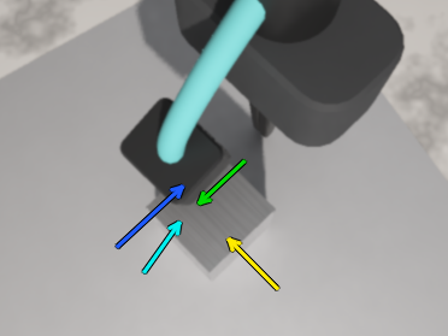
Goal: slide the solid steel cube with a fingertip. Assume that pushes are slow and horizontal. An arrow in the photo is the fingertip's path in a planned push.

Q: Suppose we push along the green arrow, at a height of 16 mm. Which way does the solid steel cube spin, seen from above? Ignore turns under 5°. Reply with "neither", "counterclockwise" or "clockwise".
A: counterclockwise
